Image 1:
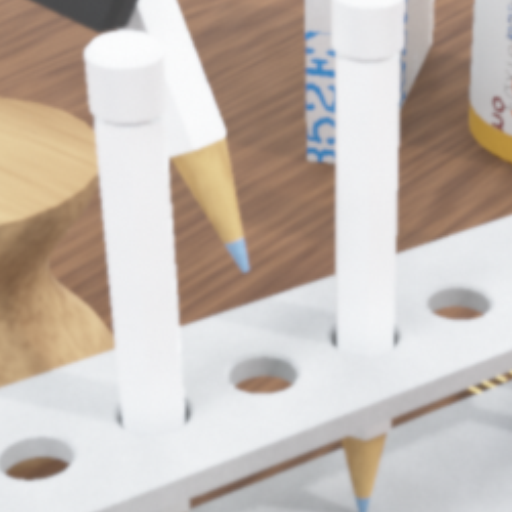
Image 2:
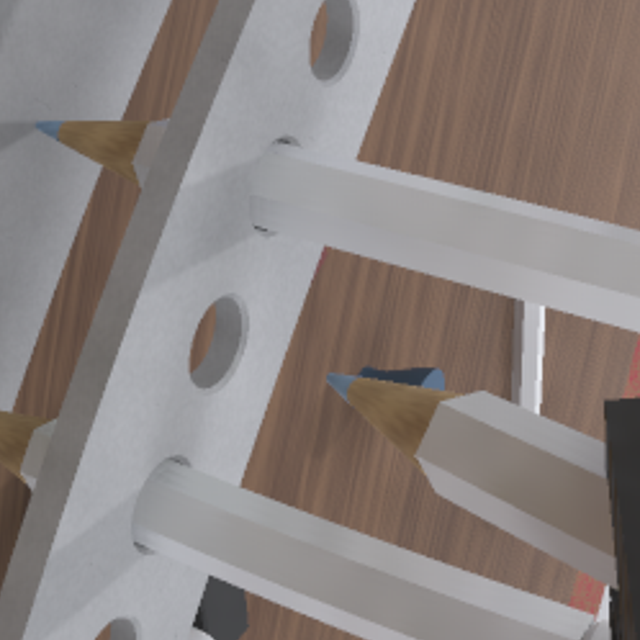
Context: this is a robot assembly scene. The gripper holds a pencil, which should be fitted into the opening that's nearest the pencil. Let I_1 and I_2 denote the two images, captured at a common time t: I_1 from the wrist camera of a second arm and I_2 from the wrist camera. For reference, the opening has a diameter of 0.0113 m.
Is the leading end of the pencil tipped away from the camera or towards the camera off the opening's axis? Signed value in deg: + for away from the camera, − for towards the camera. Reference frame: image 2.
+26

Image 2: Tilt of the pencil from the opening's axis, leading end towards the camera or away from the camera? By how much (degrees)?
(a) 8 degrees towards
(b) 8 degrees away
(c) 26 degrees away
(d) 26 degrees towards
c

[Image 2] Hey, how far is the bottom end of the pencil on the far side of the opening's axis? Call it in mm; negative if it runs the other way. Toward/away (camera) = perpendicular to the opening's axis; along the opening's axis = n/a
-4.6

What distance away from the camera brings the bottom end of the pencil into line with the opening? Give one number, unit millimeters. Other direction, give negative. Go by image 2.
+4.6

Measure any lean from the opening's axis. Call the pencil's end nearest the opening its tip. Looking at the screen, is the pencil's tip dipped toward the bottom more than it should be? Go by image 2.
No

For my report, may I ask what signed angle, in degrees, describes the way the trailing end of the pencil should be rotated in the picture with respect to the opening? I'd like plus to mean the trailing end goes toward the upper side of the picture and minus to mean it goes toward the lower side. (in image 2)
+6°
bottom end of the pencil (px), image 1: (245, 271)
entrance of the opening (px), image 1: (263, 372)
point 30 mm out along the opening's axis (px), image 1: (257, 210)
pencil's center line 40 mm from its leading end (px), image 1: (151, 28)
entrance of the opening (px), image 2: (219, 344)
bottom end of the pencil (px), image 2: (330, 377)
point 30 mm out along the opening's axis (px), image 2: (452, 420)
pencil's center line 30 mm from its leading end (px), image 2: (523, 473)
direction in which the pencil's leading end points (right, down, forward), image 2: [-0.65, -0.22, 0.72]
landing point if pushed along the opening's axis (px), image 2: (202, 334)
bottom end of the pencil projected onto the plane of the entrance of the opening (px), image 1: (249, 359)

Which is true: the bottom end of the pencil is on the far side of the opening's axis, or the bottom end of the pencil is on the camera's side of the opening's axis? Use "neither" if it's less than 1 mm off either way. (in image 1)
far side

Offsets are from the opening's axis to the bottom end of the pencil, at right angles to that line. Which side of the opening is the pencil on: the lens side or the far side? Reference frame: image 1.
the far side
